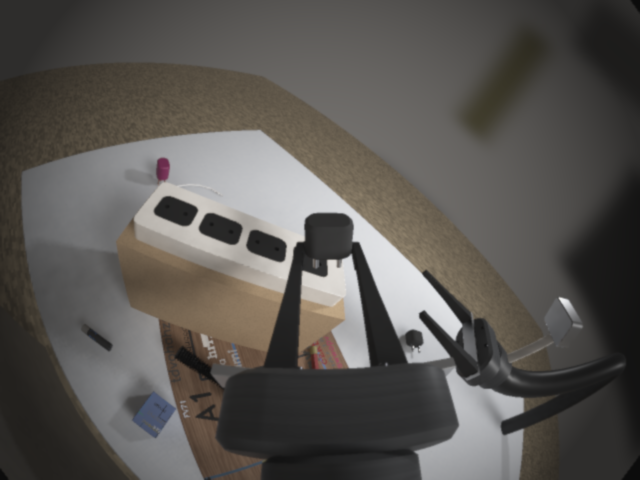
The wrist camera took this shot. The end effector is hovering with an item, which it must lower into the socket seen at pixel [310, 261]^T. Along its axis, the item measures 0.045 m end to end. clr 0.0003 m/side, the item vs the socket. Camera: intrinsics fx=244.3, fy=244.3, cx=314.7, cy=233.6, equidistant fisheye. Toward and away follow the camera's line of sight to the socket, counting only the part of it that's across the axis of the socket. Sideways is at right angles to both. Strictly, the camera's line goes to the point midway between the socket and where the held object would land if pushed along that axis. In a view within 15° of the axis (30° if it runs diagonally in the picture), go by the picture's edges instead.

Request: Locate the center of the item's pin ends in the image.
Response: [327, 266]
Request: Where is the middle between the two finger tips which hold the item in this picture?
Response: [327, 244]
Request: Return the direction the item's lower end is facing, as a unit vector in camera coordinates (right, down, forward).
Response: [0.00, 0.83, 0.56]
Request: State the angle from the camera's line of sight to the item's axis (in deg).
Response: 49 deg
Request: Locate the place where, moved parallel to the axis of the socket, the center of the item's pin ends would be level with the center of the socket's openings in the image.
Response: [312, 283]
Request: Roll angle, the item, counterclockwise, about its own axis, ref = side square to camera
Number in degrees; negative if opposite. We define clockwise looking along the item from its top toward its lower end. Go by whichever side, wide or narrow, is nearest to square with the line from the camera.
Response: 4
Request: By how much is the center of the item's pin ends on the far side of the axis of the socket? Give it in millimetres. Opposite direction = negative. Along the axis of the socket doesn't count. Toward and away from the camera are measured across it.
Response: -23
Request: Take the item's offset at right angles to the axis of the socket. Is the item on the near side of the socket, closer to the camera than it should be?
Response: Yes
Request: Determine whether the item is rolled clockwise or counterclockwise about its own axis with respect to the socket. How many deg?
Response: Clockwise, 2 deg
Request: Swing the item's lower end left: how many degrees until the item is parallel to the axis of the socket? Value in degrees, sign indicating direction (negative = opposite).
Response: 29
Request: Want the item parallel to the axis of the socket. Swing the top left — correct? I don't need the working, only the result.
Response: No
